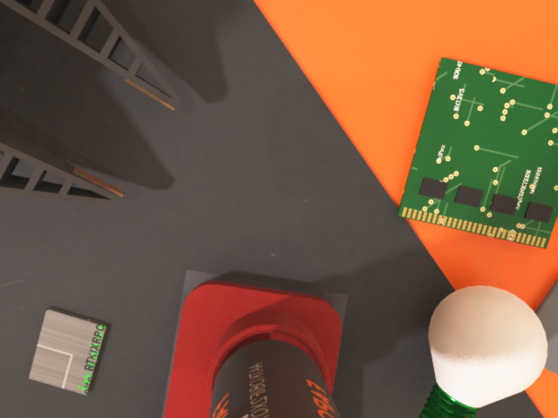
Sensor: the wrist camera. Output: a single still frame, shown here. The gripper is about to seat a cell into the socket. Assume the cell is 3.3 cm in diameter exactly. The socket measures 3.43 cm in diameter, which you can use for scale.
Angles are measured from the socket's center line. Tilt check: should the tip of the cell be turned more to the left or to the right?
right

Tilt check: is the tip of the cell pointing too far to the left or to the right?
left

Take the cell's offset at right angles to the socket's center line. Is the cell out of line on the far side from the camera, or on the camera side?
On the camera side, 2.7 mm.

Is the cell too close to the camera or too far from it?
Too close

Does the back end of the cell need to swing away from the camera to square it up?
No
